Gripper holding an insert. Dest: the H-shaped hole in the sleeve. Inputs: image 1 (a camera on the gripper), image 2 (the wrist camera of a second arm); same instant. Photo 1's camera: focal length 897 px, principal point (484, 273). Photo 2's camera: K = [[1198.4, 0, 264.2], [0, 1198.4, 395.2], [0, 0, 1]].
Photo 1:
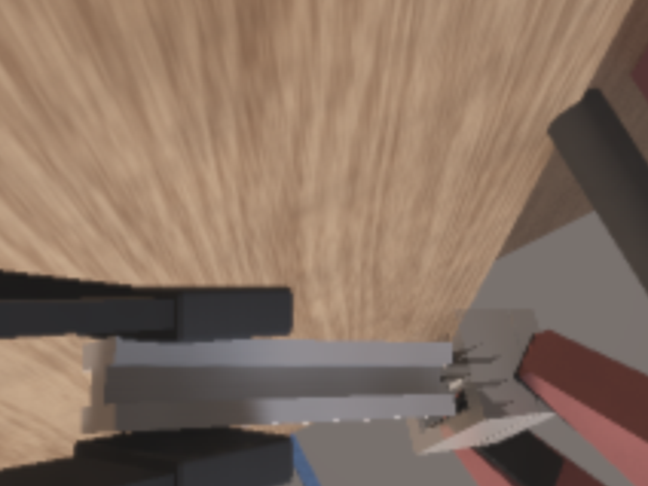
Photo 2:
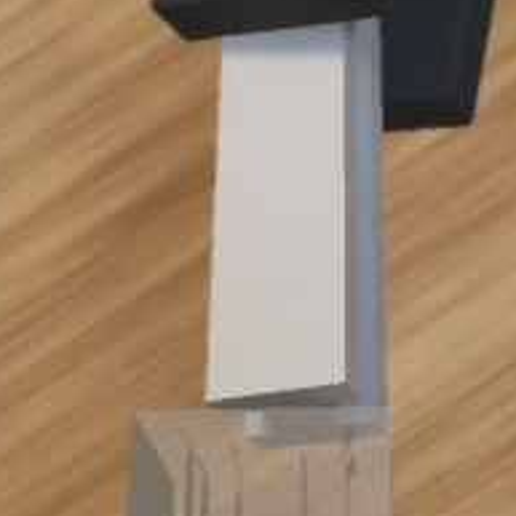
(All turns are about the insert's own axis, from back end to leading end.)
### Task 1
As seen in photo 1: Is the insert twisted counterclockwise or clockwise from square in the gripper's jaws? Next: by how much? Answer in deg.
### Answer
8.7 degrees counterclockwise

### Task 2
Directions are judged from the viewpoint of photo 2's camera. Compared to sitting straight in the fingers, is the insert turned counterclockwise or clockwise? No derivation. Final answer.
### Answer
clockwise

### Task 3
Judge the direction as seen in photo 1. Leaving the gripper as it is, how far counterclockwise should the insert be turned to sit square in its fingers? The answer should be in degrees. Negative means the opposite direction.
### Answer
-8.7

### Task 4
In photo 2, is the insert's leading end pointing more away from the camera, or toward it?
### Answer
toward
